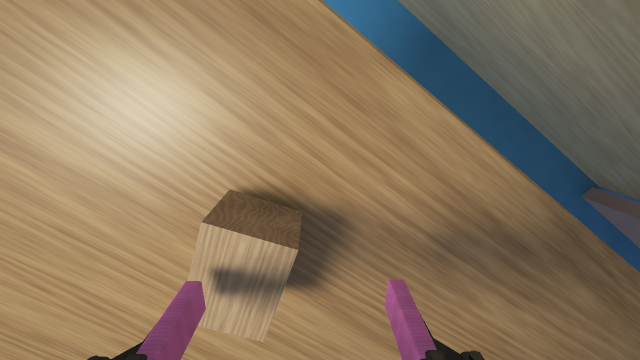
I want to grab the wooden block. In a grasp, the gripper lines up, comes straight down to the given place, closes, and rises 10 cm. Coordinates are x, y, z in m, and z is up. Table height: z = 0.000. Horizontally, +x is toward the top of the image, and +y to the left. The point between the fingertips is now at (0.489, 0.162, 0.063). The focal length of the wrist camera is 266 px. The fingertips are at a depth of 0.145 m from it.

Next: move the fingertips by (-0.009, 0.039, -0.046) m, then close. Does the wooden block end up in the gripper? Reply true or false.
true

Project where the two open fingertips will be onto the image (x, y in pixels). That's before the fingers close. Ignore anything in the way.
(176, 259) and (315, 258)

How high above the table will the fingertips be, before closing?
0.017 m

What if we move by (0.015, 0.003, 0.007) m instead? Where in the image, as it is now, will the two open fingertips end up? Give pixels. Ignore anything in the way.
(188, 280) and (386, 279)

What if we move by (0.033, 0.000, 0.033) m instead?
(158, 289) and (414, 287)
